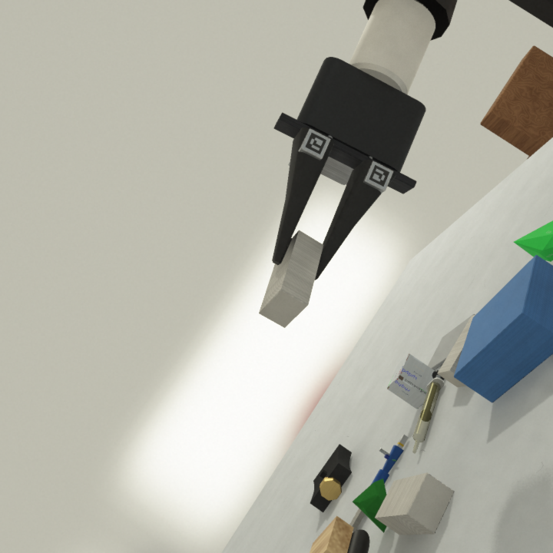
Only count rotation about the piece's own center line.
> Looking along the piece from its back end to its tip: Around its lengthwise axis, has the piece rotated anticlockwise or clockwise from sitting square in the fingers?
anticlockwise
